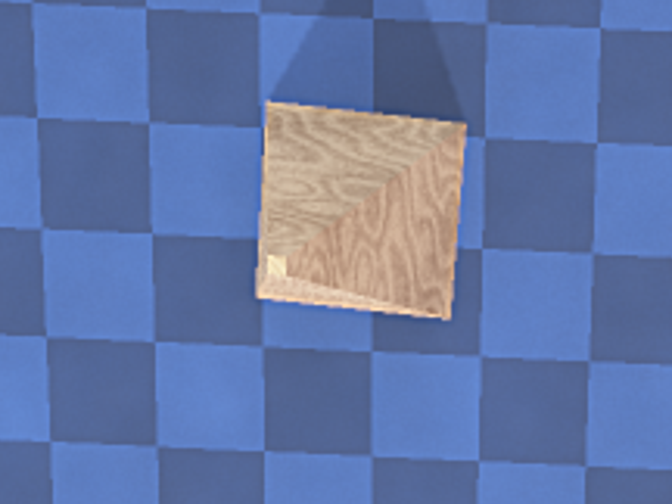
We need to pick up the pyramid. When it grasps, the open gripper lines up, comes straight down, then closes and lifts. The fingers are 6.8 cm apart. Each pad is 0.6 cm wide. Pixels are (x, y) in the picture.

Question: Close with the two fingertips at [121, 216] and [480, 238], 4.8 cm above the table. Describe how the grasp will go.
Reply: It's held firmly, and lifts cleanly.
